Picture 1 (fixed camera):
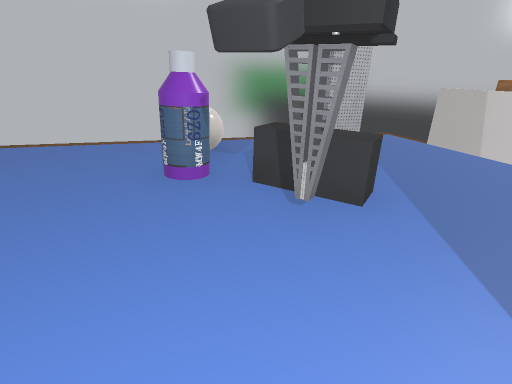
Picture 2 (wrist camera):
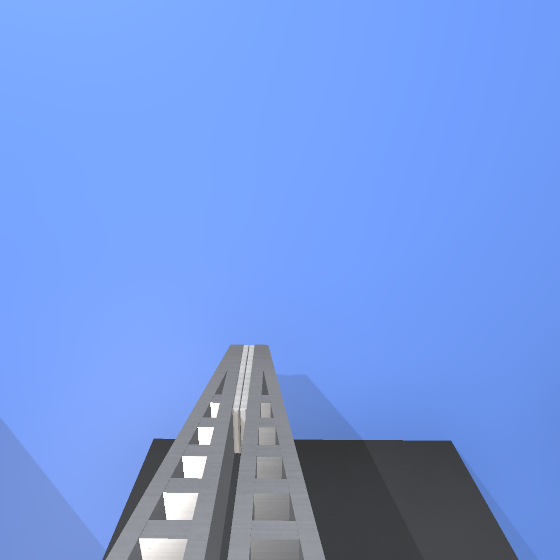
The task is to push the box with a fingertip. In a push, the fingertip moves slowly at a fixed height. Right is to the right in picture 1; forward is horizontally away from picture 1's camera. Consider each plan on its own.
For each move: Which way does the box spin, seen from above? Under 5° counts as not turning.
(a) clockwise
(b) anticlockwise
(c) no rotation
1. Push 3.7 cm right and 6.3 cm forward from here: b
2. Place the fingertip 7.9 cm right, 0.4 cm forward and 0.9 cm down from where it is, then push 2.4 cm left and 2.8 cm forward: c
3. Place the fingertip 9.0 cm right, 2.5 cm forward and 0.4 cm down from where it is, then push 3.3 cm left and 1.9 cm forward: c
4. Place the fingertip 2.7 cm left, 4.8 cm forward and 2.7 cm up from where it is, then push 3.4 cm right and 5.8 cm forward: a
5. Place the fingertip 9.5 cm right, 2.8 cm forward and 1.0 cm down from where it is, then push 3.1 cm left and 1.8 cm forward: c
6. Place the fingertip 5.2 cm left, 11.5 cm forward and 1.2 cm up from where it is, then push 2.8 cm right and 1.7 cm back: c
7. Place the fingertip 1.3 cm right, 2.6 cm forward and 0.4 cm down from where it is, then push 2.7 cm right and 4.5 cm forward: b
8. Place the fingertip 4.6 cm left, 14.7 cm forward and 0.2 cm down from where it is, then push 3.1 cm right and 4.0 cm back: c
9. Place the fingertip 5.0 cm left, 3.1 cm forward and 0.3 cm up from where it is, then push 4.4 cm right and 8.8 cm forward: a
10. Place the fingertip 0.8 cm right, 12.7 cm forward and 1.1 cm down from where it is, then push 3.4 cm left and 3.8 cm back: b
